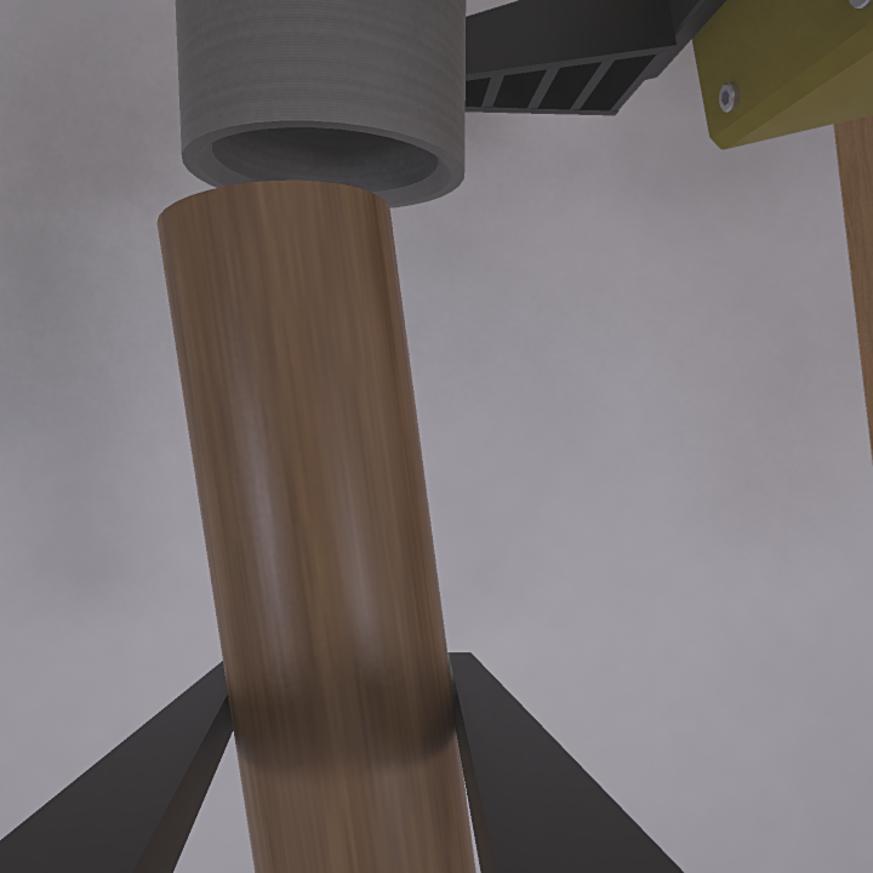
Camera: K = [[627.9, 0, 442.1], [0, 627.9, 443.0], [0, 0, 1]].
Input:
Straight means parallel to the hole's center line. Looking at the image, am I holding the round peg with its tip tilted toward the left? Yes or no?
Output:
Yes
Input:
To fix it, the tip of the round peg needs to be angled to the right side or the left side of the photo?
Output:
It needs to be angled to the right side.
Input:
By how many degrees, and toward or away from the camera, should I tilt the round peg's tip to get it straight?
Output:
5 degrees, toward the camera.
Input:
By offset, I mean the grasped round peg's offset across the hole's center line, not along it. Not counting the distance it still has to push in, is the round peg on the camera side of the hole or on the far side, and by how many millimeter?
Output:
On the camera side, 14.0 mm.
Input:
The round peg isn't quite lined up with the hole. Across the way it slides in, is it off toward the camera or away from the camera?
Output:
toward
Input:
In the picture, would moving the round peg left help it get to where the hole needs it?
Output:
No
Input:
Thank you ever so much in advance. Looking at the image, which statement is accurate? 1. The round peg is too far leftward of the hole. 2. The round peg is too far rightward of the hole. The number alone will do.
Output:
1
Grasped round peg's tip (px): (278, 223)
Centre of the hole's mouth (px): (328, 175)
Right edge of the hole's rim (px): (436, 182)
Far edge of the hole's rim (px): (325, 203)
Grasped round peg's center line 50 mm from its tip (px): (330, 591)
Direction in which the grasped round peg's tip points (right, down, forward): [-0.13, -0.99, -0.06]
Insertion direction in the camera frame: [0.00, -0.99, -0.11]
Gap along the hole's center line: 10.7 mm
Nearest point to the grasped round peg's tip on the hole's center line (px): (329, 246)
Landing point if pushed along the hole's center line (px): (276, 138)
